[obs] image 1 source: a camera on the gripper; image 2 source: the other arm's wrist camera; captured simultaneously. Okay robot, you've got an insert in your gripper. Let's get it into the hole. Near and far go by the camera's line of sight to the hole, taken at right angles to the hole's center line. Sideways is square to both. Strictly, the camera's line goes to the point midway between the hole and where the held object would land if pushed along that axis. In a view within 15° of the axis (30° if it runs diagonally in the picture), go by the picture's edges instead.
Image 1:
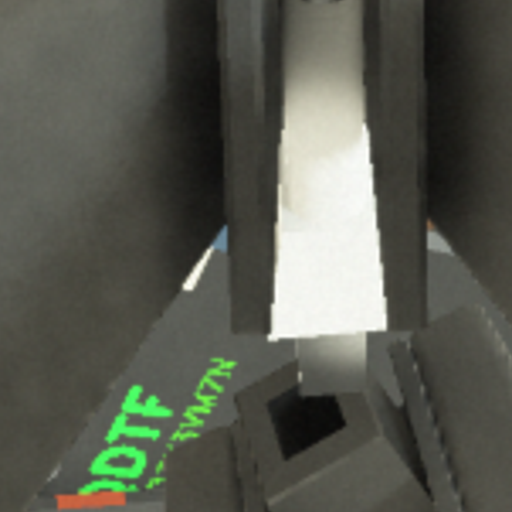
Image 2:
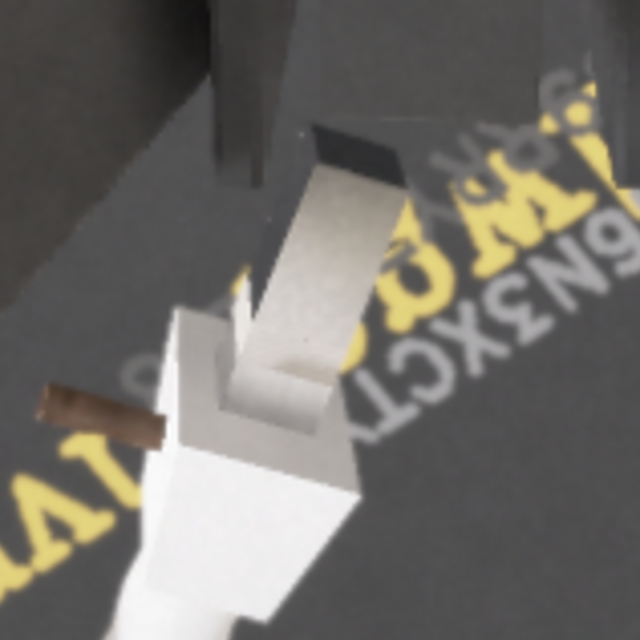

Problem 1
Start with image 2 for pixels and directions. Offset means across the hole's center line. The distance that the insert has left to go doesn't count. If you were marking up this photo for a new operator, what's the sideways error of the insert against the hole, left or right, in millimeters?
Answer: Left, 4.9 mm
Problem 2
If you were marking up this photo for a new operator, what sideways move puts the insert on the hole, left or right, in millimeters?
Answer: Right, 4.9 mm
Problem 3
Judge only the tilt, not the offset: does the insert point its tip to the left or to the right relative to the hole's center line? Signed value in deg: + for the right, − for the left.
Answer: 21.1
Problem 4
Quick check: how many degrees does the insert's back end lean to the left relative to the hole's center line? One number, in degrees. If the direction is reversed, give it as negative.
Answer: 21.1
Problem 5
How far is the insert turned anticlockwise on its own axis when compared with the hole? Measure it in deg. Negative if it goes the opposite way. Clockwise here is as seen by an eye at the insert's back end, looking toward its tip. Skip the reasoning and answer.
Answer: -13.6
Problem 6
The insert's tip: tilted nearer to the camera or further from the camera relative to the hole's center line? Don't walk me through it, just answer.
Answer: Further
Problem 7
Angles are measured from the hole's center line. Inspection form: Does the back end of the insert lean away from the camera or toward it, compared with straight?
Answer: The back end leans 2.6° toward the camera.
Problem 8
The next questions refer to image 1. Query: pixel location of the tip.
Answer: (330, 365)
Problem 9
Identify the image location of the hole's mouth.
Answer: (305, 414)
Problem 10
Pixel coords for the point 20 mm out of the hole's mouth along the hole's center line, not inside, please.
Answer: (220, 305)
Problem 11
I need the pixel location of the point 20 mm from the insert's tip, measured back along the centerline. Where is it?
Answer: (326, 231)
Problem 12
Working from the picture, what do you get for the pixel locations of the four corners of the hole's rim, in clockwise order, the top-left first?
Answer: (265, 402), (325, 368), (347, 426), (284, 462)
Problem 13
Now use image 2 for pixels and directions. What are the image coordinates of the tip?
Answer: (358, 155)
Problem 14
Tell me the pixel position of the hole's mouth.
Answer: (435, 83)
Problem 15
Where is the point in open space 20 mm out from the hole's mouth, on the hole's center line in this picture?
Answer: (433, 384)
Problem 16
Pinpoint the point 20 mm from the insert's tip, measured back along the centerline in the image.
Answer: (244, 442)
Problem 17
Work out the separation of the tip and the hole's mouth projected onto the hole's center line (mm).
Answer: 4.8 mm
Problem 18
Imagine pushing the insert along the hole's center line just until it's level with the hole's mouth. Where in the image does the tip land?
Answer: (358, 81)
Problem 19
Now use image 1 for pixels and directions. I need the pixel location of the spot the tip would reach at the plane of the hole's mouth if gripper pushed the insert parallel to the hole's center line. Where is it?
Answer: (349, 391)
